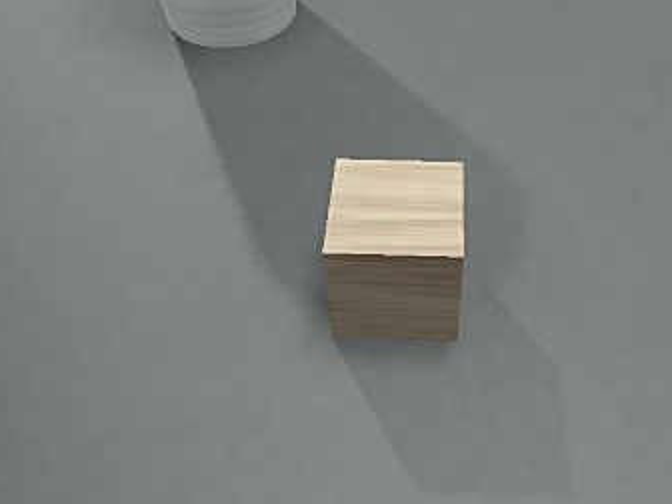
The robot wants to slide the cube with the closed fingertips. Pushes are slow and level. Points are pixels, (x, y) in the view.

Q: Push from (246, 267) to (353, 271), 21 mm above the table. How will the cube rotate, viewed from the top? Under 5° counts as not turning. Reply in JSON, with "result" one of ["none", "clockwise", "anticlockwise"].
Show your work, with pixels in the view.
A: In the view, it goes mostly right.
The center of mass is at (396, 250). Projected to the push's height, it's at (396, 231).
The push's line passes below the center of mass.
Pushing right, below the center of mass, turns it counterclockwise.
Answer: {"result": "anticlockwise"}
